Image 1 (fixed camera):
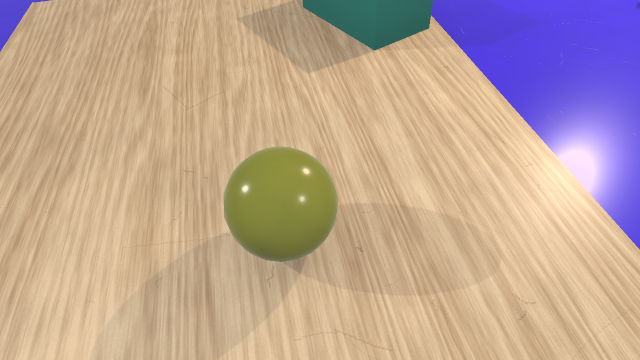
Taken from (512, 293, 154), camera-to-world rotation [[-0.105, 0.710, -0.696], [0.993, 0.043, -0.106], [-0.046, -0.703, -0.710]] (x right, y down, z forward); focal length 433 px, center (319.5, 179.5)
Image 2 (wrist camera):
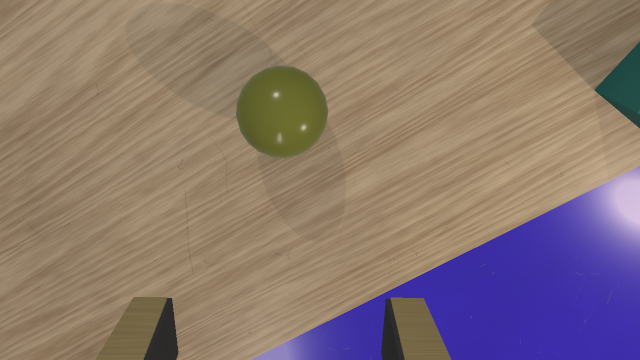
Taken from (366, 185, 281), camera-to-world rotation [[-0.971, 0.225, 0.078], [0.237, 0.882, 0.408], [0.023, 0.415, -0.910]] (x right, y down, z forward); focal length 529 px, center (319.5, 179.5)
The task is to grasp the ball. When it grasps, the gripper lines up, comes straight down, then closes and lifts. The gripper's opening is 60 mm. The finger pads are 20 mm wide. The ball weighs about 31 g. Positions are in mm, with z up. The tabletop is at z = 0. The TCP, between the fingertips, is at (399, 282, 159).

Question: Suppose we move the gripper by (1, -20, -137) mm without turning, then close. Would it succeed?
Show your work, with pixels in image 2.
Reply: Open fingertips: (220, 116) and (337, 118)
Their height above the table: 21 mm
Way in: clear.
The fingers overlap it by 25 mm from their tips.
Width at the pads: 46 mm
Once gripped, the pads press on it head-on.
Weight: about 31 g
Center of mass: (282, 112), 3 mm horizontally from the middle of where it's gripped
The pads can hold that.
Answer: Yes

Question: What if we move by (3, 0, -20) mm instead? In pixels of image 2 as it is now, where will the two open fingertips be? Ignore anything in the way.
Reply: (180, 285) and (365, 286)

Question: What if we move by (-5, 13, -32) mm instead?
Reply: (221, 289) and (390, 290)

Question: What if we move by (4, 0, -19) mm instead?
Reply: (177, 289) and (363, 289)
